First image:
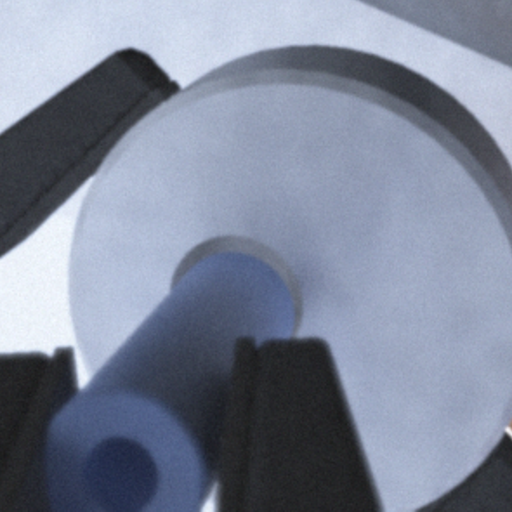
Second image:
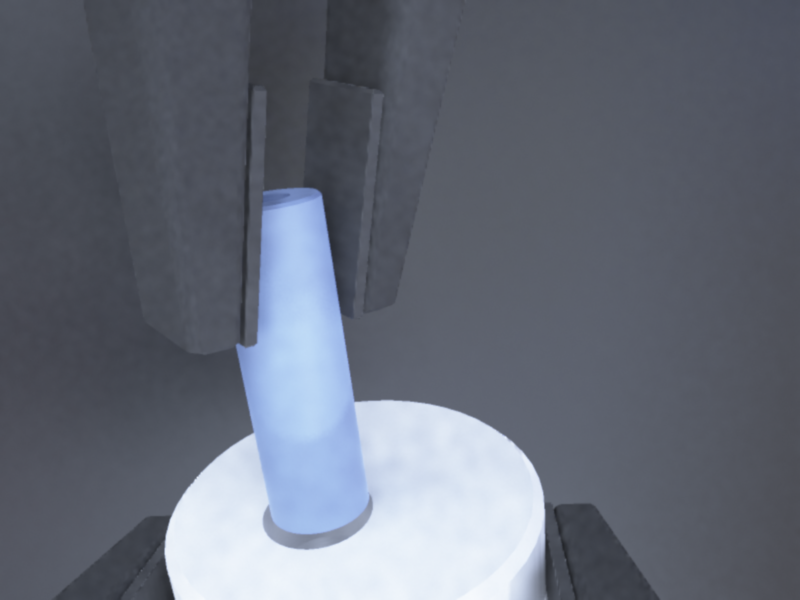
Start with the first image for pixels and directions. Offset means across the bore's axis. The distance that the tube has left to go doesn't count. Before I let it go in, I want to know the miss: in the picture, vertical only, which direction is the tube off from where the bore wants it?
Down
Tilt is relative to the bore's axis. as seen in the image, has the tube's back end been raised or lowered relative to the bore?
it's been raised.
